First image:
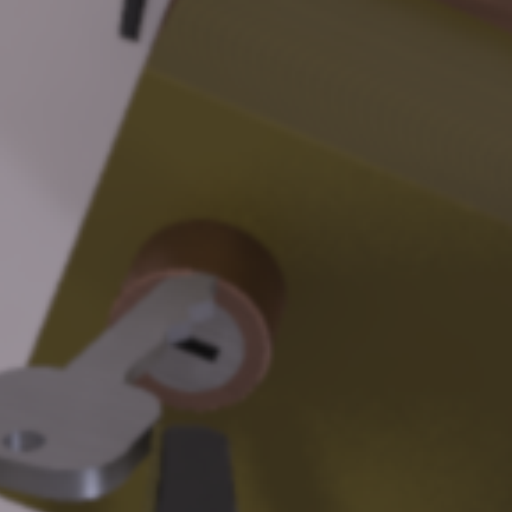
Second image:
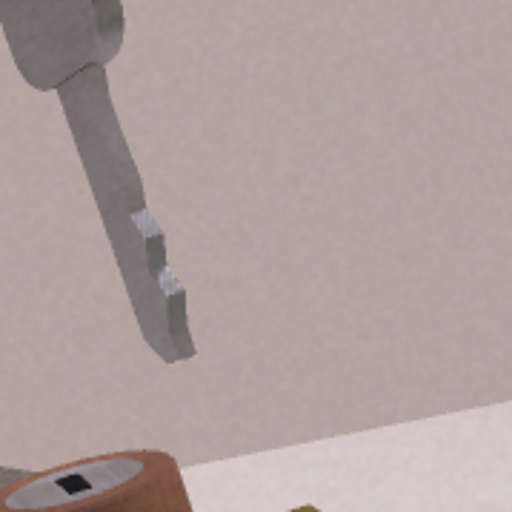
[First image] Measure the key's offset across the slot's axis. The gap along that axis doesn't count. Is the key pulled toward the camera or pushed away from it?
pulled
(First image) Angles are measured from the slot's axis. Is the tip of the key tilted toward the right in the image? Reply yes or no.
yes
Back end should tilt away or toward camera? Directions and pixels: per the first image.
away
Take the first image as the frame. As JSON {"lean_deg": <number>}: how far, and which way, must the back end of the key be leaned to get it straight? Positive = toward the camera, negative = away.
{"lean_deg": -2.3}
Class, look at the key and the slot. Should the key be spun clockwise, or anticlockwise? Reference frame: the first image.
clockwise
